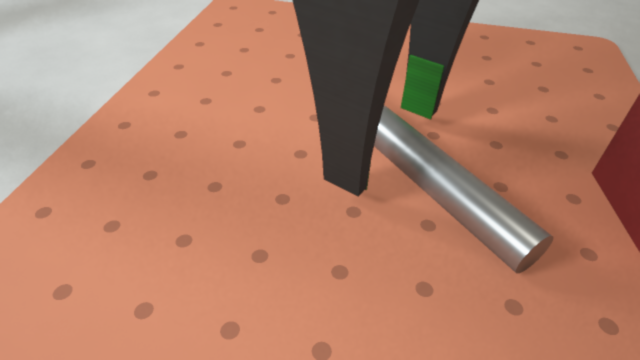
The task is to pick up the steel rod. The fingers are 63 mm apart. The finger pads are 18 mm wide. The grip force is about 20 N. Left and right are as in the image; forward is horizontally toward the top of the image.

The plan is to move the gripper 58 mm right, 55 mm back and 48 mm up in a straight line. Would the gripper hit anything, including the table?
No.
